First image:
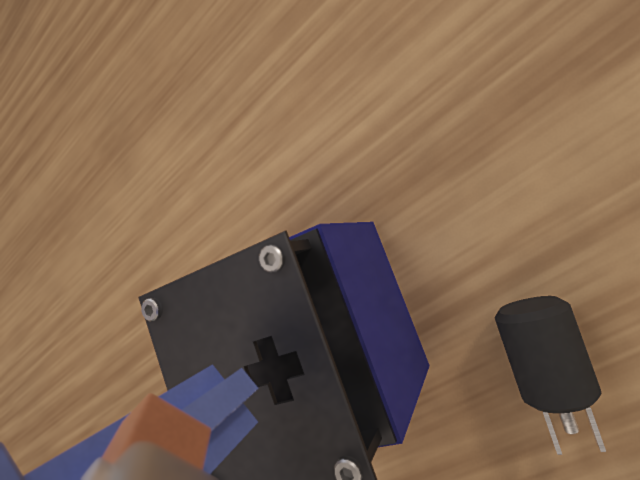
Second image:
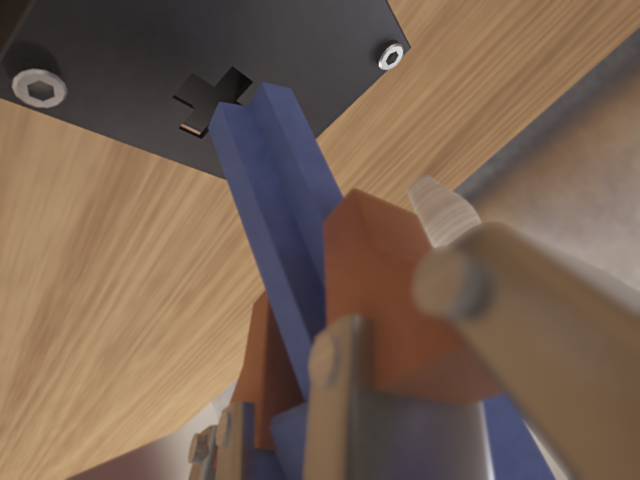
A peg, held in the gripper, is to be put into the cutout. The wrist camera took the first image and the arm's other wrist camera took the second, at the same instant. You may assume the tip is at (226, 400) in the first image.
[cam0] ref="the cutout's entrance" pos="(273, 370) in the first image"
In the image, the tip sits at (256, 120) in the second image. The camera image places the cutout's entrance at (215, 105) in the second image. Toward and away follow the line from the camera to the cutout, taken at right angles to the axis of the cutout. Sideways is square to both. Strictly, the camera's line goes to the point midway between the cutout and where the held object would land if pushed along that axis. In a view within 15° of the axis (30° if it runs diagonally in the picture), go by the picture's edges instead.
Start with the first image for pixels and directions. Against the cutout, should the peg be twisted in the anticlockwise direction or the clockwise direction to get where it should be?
clockwise
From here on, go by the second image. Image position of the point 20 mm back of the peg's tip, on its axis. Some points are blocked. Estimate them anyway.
(293, 209)
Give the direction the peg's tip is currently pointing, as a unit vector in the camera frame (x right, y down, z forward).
[-0.37, -0.86, 0.35]
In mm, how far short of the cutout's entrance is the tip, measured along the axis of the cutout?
12 mm
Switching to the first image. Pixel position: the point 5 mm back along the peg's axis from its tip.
(215, 410)
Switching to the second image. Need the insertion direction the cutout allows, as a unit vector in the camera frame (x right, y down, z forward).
[-0.48, -0.79, 0.40]
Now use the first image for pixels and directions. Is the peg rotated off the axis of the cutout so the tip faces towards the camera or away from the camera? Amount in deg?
7° away
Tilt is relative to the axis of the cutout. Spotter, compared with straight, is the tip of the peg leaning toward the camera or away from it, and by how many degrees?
Away from the camera, 7°
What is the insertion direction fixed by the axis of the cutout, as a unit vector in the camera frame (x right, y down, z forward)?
[0.40, -0.04, 0.92]
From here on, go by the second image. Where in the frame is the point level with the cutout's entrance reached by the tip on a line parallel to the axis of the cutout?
(231, 80)
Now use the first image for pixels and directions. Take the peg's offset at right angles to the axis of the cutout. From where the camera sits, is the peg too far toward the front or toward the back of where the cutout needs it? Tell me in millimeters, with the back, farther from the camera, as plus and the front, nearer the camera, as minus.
+6 mm
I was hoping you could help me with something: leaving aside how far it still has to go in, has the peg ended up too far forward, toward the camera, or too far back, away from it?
back
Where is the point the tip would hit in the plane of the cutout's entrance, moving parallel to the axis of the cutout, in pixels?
(255, 379)
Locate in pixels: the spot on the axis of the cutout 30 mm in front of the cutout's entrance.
(191, 430)
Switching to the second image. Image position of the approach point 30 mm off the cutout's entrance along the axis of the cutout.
(277, 214)
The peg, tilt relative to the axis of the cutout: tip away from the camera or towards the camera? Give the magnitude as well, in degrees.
3° towards
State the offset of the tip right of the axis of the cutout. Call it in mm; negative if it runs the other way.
5
